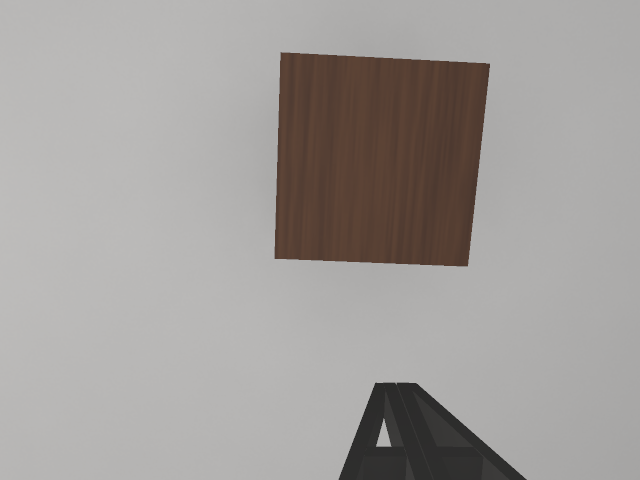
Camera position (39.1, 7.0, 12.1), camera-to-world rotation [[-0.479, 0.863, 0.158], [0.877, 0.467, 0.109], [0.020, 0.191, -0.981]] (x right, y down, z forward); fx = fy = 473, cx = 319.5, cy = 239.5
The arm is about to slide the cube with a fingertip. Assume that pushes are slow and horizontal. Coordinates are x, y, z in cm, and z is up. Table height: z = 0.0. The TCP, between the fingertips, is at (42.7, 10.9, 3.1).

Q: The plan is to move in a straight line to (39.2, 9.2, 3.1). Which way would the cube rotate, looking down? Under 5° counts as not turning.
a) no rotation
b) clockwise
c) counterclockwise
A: c
